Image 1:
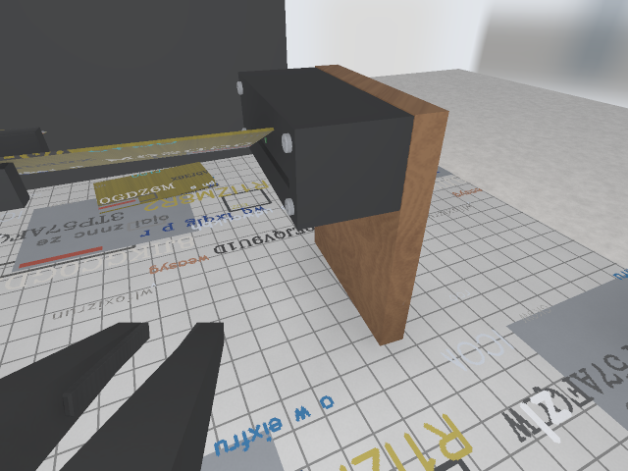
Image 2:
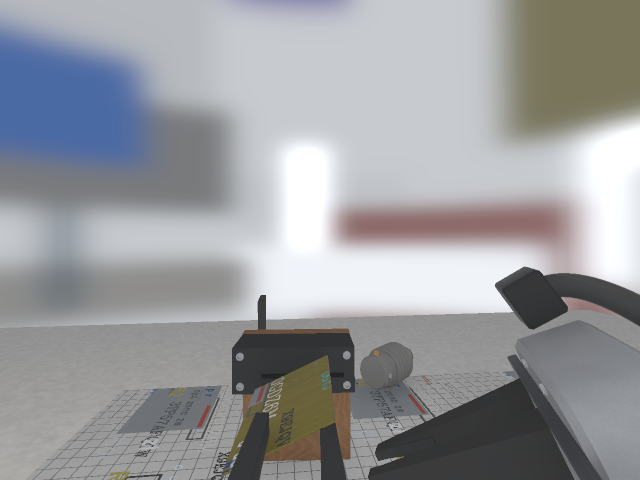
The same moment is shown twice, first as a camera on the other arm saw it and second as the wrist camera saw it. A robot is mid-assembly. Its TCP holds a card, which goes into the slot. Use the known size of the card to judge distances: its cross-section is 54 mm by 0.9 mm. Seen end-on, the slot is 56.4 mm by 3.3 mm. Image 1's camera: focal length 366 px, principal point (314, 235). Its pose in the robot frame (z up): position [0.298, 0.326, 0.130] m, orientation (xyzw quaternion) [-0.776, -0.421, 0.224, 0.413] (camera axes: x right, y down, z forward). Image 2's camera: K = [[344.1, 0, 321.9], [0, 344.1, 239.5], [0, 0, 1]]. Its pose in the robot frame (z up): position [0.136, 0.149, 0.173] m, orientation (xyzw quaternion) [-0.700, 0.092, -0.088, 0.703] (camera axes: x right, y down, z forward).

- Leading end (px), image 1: (259, 139)
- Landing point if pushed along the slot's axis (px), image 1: (262, 138)
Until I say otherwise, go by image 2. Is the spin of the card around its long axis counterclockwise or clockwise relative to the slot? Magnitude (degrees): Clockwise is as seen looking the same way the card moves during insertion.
25° counterclockwise
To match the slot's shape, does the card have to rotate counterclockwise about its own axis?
No
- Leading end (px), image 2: (291, 372)
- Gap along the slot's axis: 1.0 mm
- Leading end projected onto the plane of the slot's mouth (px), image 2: (291, 372)
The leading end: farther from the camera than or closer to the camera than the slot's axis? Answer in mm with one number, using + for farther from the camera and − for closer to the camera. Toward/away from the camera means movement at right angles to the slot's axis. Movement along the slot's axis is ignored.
-1.5
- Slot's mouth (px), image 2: (302, 375)
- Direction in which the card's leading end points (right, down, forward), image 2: [-0.02, 0.00, 1.00]
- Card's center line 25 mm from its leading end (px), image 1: (190, 147)
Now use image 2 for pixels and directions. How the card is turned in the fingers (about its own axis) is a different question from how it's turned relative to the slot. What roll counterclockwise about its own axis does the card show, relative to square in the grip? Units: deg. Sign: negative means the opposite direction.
+25
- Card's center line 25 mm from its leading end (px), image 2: (289, 388)
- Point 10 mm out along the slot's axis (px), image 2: (302, 381)
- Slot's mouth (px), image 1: (267, 152)
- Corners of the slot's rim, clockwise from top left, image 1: (251, 125), (289, 179), (289, 189), (251, 132)
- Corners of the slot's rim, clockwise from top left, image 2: (261, 373), (343, 372), (343, 377), (261, 378)
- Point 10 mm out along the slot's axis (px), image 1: (239, 155)
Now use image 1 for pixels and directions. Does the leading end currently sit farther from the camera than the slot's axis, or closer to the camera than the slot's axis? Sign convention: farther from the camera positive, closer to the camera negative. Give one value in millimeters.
+6.2
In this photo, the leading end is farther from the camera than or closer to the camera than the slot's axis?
Farther
